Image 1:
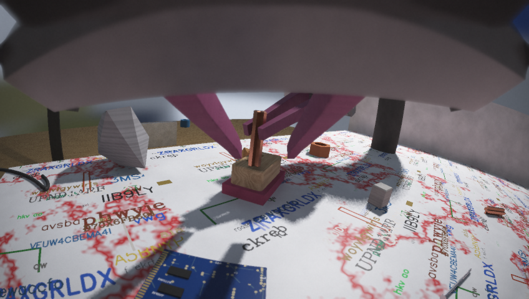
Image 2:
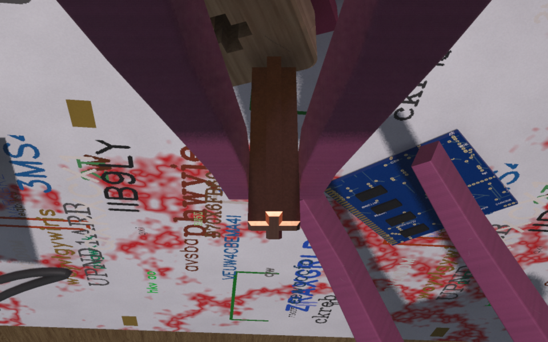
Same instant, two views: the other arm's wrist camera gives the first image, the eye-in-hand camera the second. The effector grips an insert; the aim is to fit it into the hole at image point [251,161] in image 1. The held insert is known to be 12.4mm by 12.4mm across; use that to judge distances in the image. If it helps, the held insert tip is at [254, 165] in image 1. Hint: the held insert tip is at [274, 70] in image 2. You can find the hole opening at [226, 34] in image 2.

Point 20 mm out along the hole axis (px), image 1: [253, 142]
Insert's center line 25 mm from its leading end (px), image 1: [256, 139]
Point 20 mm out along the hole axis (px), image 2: [222, 88]
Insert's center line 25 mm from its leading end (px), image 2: [274, 138]
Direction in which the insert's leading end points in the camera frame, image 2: [0.00, -0.81, 0.58]
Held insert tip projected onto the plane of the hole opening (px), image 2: [274, 64]
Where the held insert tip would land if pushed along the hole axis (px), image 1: [253, 167]
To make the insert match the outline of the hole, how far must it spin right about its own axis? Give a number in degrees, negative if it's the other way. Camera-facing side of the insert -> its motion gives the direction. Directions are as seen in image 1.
18.7
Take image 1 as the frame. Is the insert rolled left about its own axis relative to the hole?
Yes
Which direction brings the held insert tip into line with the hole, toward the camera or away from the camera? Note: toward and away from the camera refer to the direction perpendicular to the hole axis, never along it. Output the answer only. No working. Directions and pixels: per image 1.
Away
